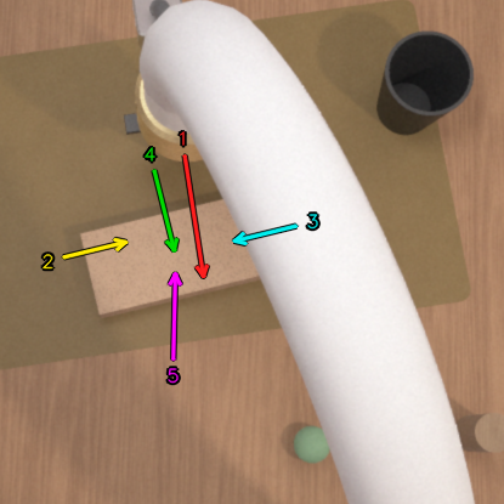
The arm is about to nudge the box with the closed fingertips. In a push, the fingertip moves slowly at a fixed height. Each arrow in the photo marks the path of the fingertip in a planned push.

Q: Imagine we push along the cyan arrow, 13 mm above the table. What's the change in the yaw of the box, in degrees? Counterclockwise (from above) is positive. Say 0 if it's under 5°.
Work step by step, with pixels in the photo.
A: The push goes from (295, 226) to (234, 240).
In the photo, it goes mostly left.
The center of mass is at (173, 256).
The push's line passes through the center of mass.
Pushing left, through the center of mass, slides it with almost no turn.
Answer: 0
